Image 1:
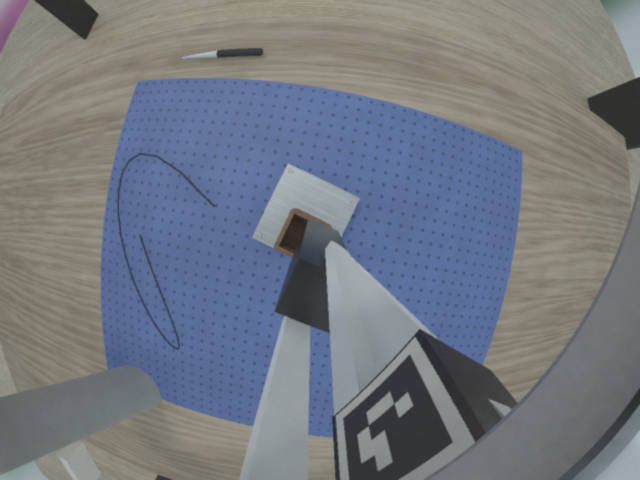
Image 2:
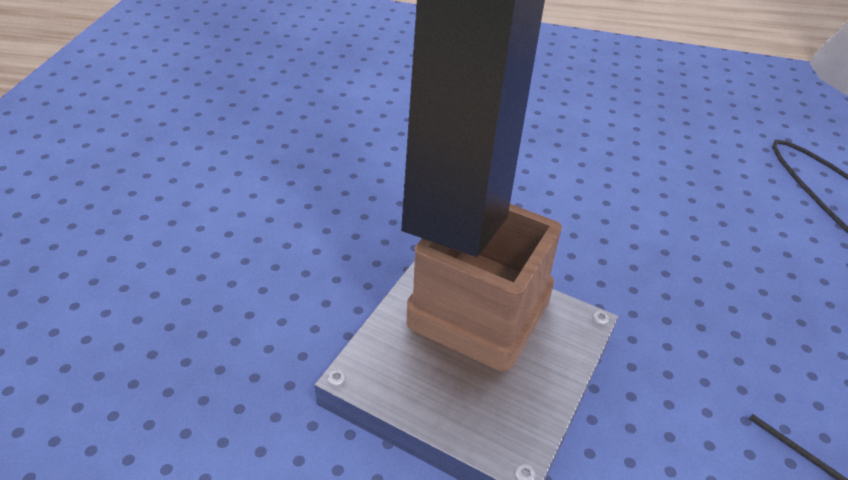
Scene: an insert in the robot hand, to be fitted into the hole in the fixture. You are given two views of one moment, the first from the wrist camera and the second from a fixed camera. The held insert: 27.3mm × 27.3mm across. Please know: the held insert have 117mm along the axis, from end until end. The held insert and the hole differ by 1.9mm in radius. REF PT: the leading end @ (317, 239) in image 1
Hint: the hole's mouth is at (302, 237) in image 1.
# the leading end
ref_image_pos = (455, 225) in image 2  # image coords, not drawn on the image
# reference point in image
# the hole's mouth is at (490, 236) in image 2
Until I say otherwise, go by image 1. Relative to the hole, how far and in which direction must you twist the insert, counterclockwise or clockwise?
Twist it 2° clockwise.
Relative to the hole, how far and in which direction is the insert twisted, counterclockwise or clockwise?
It's twisted 2° counterclockwise.
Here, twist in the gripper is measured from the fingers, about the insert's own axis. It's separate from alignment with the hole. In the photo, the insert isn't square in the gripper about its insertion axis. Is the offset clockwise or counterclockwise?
Counterclockwise
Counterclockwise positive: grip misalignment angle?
+10°
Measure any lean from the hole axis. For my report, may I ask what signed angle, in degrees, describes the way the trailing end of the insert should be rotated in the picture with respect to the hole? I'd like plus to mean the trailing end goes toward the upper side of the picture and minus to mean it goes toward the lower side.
+9°
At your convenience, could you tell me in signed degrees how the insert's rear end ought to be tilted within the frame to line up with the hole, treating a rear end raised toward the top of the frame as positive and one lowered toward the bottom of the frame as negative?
+9°
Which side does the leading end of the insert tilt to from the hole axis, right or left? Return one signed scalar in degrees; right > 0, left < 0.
+1
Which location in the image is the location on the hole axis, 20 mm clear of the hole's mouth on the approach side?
(301, 239)
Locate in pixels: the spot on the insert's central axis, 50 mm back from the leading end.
(316, 255)
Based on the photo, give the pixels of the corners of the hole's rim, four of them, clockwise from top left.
(294, 213), (327, 229), (311, 262), (278, 246)
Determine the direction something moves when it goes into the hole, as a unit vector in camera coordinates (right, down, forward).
[-0.03, -0.05, 1.00]
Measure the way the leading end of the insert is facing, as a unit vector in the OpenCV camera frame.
[0.00, -0.20, 0.98]
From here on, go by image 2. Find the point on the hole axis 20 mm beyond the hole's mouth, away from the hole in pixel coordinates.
(497, 191)
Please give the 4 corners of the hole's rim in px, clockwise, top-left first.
(469, 195), (549, 225), (513, 282), (428, 246)
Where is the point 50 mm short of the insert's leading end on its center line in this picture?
(472, 86)
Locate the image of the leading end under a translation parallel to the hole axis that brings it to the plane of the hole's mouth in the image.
(454, 231)
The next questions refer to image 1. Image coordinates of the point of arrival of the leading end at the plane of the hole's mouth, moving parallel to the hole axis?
(316, 239)
